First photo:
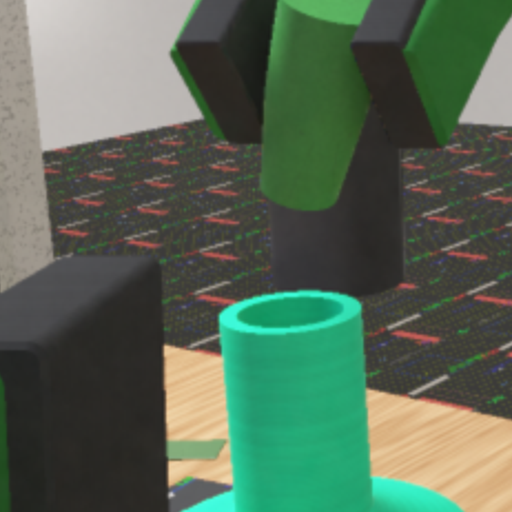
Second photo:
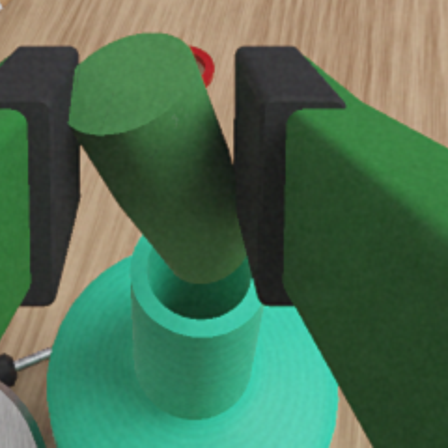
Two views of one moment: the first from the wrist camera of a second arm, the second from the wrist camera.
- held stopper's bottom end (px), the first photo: (299, 191)
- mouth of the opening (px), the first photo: (290, 311)
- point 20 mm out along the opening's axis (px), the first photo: (282, 202)
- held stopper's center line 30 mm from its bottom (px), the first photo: (328, 38)
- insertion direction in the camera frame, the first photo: [0.04, 0.98, 0.20]
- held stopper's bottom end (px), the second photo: (208, 245)
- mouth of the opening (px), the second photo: (199, 269)
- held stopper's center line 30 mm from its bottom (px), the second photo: (143, 114)
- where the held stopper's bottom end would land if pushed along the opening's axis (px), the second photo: (203, 305)
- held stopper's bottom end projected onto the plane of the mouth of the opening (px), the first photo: (306, 300)
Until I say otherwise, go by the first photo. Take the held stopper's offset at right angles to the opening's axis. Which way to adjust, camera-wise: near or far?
Near.
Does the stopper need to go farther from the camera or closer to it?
Closer to the camera, by 6.3 mm.
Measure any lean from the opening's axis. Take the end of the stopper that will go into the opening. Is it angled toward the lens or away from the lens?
Away from the lens
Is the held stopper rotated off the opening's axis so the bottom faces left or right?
left
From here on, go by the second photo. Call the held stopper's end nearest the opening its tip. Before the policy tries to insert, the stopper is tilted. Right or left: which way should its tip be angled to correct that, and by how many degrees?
Left, 20.2 degrees
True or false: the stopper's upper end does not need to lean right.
false
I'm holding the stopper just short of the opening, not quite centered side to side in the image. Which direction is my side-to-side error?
Rightward.
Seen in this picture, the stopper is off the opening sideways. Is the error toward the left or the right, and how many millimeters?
Toward the right, 1.2 mm
